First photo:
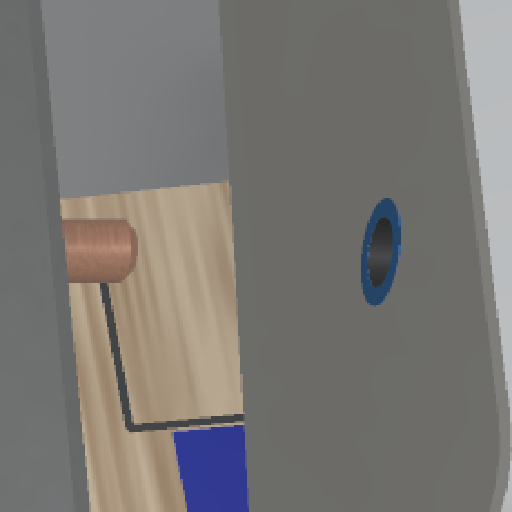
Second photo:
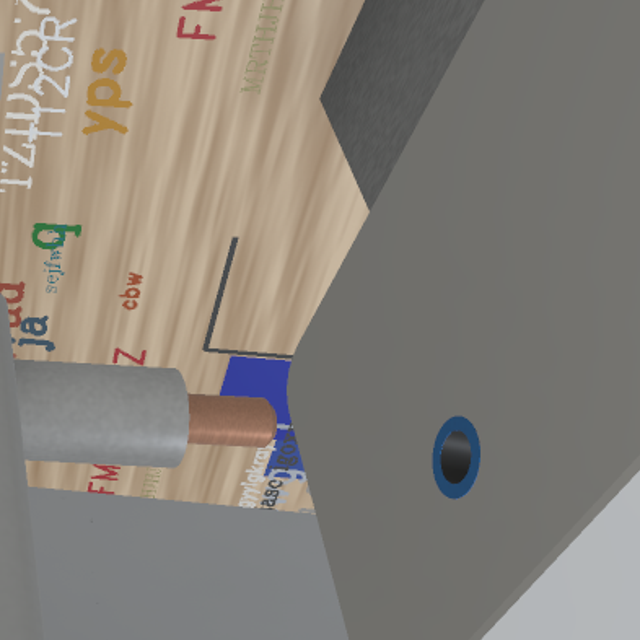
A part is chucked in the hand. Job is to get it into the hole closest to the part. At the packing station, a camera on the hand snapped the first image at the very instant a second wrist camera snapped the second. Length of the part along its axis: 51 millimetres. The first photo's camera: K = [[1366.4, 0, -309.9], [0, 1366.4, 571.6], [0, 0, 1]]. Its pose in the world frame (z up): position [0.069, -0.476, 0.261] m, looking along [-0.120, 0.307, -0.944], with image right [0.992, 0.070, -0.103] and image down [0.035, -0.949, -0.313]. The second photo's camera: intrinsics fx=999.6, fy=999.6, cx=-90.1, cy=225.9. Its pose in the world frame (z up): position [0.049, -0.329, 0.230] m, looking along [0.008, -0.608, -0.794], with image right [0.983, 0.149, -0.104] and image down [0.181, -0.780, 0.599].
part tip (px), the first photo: (131, 251)
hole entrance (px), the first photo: (380, 252)
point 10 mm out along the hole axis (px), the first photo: (261, 251)
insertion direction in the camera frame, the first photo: [0.99, 0.03, -0.12]
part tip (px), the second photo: (269, 423)
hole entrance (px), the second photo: (455, 457)
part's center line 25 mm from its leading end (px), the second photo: (48, 410)
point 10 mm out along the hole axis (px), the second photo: (368, 441)
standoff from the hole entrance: 21.2 mm
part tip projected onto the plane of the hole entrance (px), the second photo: (455, 457)
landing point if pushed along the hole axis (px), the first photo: (380, 252)

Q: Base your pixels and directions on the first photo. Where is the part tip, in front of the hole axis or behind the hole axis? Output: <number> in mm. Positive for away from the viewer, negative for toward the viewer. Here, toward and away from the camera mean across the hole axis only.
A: 0.0

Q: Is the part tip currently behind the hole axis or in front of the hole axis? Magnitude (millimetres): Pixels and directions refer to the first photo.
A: 0.0 mm

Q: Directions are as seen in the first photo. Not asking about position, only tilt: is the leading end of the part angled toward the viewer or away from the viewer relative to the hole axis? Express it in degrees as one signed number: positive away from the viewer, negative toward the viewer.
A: 7
